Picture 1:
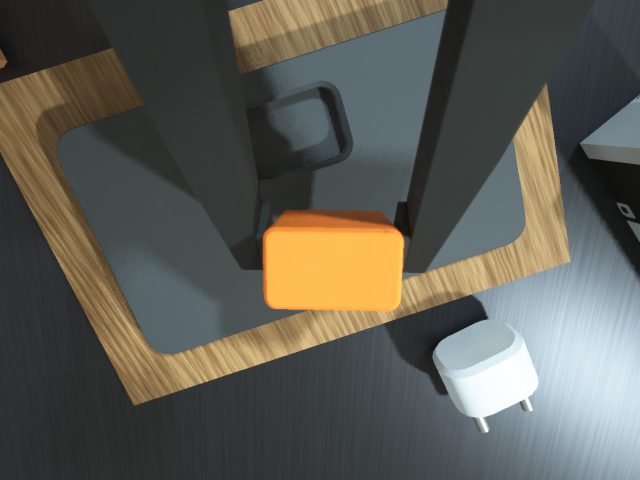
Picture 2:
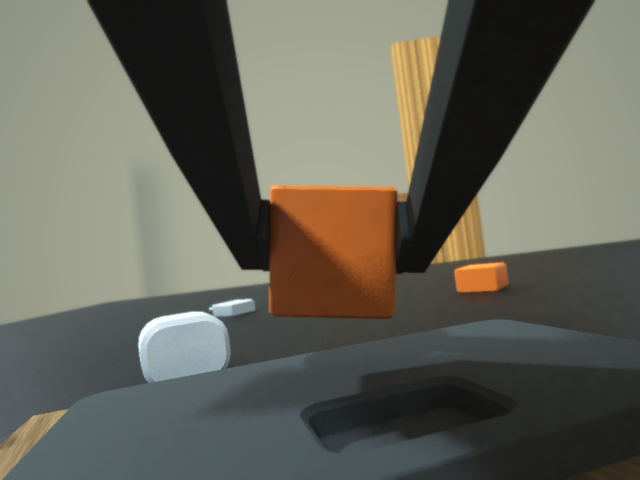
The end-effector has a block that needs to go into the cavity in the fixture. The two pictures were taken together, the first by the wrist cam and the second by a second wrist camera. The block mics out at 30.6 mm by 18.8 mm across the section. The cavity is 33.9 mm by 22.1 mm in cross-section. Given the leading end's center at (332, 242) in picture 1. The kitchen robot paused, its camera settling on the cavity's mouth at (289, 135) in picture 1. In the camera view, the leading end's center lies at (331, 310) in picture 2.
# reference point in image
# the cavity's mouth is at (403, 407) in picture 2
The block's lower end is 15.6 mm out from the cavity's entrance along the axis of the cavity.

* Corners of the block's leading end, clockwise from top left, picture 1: (283, 212), (383, 213), (381, 271), (283, 269)
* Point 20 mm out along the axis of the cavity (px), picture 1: (292, 138)
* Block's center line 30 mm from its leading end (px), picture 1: (332, 269)
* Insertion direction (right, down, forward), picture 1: [-0.10, -0.27, 0.96]
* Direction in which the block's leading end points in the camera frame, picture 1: [0.03, -0.20, 0.98]
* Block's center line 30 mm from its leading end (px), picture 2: (333, 193)
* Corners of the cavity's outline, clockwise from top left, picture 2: (302, 408), (449, 375), (521, 406), (335, 454)
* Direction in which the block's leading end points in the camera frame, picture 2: [-0.01, 1.00, 0.05]
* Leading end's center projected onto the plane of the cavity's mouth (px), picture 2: (339, 370)
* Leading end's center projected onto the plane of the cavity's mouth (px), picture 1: (326, 228)

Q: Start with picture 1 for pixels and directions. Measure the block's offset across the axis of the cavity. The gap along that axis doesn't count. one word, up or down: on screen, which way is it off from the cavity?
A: down

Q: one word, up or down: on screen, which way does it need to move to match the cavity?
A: up

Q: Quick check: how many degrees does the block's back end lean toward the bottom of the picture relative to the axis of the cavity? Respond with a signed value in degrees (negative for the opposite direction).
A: -5

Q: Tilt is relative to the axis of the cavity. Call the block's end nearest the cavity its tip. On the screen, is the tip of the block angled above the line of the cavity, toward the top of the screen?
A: No

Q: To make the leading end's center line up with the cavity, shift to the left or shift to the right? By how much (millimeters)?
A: Left, 11.4 mm

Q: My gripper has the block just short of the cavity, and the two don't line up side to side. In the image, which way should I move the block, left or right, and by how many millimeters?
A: Left, 11.4 mm

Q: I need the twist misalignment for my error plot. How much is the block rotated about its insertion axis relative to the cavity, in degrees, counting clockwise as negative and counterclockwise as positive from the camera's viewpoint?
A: -18°

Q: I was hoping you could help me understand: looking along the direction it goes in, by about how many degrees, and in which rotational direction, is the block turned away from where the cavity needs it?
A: 18° clockwise

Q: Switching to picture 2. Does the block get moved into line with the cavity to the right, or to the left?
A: right

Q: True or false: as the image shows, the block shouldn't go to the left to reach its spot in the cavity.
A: True
